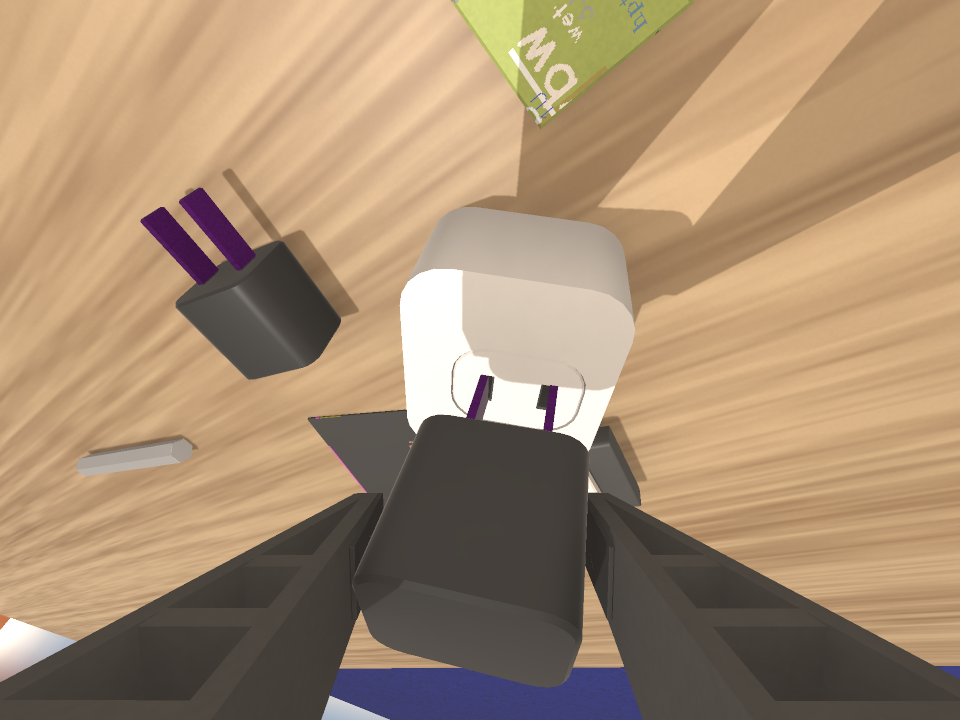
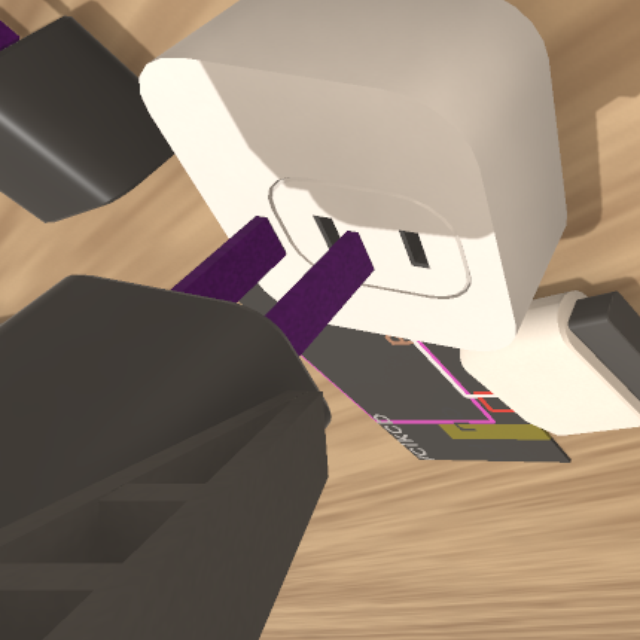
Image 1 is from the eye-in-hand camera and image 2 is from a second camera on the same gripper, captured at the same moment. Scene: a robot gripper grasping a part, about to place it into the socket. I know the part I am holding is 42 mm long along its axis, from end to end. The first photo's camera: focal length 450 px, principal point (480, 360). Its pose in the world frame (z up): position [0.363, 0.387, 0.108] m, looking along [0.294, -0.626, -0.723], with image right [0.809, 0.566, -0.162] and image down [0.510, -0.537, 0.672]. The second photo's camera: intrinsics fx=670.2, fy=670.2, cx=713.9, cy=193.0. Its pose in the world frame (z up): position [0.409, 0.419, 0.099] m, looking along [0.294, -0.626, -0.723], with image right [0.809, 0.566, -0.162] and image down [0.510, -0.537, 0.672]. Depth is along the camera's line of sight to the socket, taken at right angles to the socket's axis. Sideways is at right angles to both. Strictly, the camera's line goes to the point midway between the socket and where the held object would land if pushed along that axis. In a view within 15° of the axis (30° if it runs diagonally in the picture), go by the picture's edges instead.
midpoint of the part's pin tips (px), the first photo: (518, 391)
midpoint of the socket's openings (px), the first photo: (515, 392)
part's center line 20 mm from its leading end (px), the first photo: (498, 479)
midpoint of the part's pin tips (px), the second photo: (318, 240)
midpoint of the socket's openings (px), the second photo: (372, 242)
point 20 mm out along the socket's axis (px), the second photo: (285, 361)
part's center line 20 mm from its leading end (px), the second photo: (187, 370)
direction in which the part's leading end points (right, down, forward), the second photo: [0.22, -0.61, 0.76]
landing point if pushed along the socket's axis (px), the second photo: (354, 196)
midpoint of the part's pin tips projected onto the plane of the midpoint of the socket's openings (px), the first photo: (522, 361)
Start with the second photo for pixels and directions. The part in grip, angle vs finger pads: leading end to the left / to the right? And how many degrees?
12° right
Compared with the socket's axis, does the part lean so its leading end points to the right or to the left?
right
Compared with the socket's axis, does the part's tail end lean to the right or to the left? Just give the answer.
left
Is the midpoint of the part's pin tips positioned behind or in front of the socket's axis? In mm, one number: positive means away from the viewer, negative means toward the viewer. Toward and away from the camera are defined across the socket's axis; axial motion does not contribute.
-7.5
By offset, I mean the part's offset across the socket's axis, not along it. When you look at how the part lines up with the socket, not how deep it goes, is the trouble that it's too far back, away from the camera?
No
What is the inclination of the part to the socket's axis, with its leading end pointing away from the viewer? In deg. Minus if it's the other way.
1
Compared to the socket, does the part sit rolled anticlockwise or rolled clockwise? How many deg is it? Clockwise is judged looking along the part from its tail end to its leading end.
5° anticlockwise
